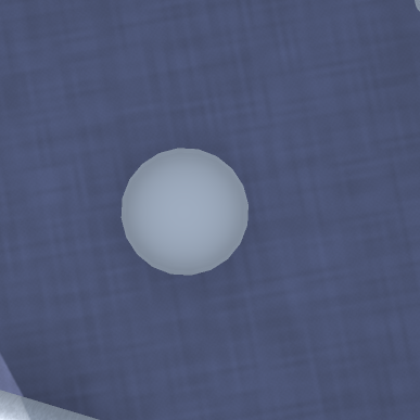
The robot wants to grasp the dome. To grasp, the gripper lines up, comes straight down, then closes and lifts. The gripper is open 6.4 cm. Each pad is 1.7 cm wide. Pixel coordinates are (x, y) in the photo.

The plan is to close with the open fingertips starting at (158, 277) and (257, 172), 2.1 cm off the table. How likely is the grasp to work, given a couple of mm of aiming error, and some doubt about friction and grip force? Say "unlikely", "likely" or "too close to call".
unlikely
